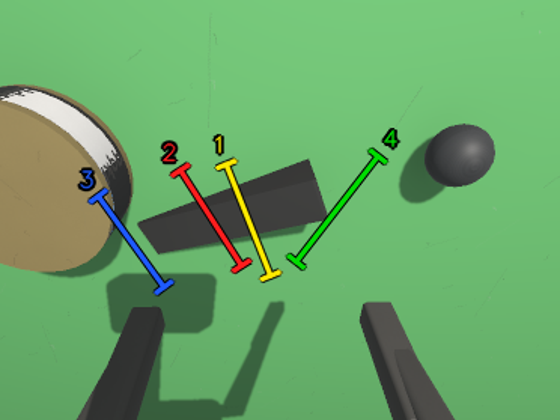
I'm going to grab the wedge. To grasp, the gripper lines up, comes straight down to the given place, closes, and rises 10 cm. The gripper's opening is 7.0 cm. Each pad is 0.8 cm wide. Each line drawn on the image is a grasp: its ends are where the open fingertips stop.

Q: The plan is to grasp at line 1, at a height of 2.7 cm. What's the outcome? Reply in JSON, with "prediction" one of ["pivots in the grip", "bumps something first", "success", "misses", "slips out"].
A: {"prediction": "misses"}
